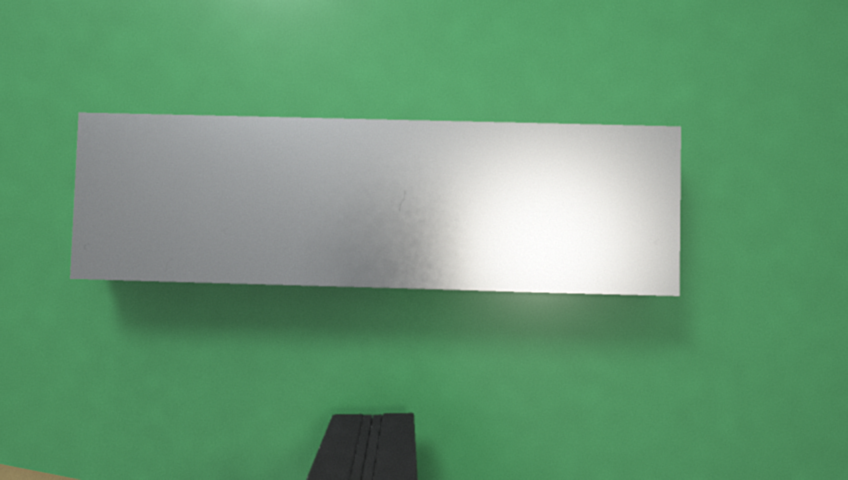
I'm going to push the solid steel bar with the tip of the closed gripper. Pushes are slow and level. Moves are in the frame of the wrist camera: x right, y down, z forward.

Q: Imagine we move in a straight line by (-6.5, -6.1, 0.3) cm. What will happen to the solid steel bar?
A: It slides, and turns clockwise by about 15° (seen from above).
